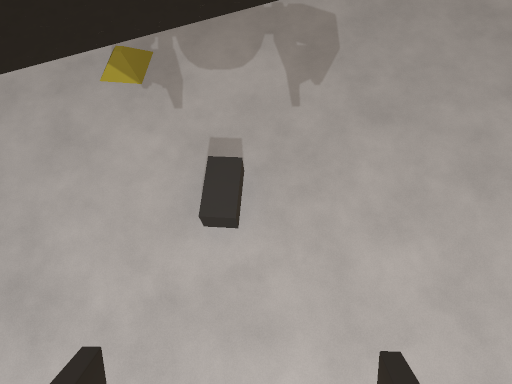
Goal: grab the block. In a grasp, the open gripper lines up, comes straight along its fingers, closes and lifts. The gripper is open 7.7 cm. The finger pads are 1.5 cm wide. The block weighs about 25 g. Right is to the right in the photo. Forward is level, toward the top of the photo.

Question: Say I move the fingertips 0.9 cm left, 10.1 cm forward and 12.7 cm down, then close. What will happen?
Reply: It's held firmly, and lifts cleanly.

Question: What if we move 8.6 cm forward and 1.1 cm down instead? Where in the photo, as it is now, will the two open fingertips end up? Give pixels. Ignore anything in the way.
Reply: (154, 139) and (338, 137)

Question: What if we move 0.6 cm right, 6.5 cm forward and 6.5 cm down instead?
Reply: (192, 230) and (338, 230)

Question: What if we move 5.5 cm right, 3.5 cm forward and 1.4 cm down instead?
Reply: (290, 258) and (511, 258)

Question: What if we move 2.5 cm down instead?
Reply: (135, 367) and (358, 371)
